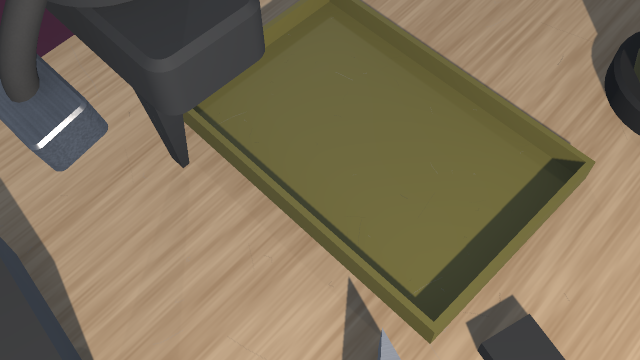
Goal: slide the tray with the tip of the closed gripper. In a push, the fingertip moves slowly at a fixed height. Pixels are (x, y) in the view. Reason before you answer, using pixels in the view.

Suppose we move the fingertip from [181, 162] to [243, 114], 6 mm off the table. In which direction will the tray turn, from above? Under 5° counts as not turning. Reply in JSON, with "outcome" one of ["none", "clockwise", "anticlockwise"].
Center of mass: [372, 139]
Looking along the push, its line passes 70 mm left of the center of mass.
Pushing on the left turns it clockwise.
Answer: {"outcome": "clockwise"}
